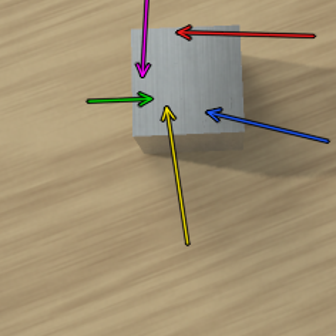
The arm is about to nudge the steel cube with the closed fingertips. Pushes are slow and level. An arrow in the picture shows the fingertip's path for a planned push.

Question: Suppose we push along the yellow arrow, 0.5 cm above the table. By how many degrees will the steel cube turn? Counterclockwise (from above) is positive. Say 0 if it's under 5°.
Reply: -46

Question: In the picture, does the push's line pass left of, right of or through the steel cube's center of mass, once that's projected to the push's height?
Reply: Left of it

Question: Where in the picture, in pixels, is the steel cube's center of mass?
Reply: (189, 92)

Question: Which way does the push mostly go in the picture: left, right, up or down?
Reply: up
